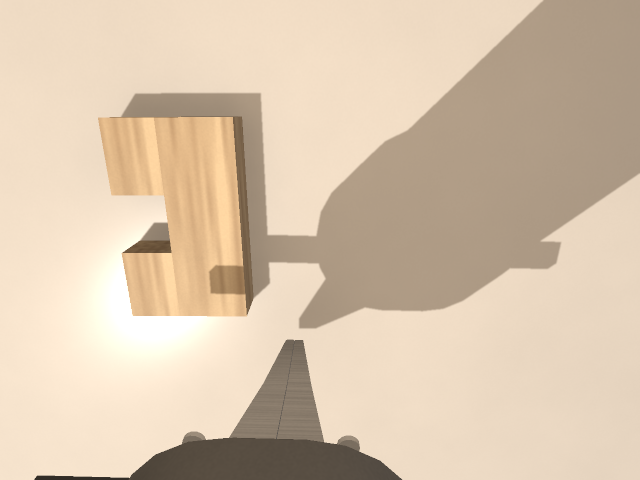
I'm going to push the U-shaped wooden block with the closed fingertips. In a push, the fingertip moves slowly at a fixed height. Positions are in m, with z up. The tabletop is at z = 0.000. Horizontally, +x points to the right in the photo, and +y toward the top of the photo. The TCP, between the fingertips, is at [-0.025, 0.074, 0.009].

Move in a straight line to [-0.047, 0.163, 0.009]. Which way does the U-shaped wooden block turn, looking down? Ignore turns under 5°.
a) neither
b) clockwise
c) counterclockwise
c

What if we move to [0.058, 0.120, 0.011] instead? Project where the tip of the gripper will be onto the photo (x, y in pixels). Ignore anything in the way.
[519, 237]

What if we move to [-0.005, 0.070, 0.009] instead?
[344, 351]
